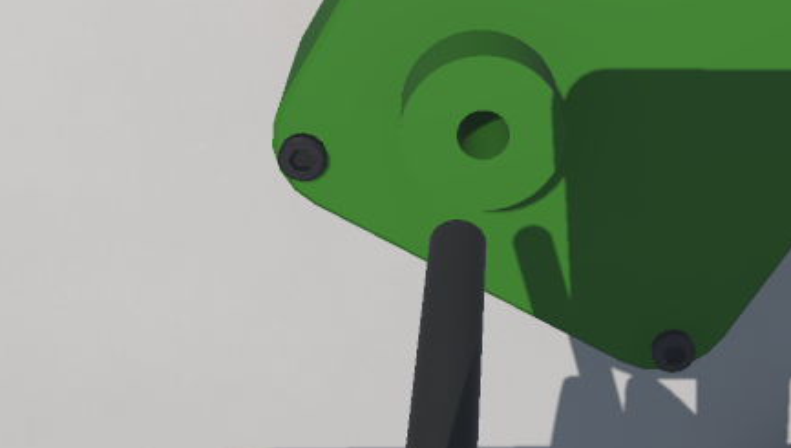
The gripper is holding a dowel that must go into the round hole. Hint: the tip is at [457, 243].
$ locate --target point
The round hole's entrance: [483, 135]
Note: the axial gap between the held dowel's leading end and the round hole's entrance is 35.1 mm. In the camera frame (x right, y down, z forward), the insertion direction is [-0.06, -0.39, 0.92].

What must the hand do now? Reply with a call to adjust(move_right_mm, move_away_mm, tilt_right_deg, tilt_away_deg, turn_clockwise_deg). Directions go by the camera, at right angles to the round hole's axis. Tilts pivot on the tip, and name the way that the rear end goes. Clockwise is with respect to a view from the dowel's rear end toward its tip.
adjust(3.4, 3.7, 4, -6, 0)
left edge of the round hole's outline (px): [456, 137]
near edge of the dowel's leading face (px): [455, 219]
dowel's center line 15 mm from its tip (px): [449, 348]
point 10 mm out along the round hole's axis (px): [486, 168]
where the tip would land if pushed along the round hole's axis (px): [451, 107]
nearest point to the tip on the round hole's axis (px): [498, 277]
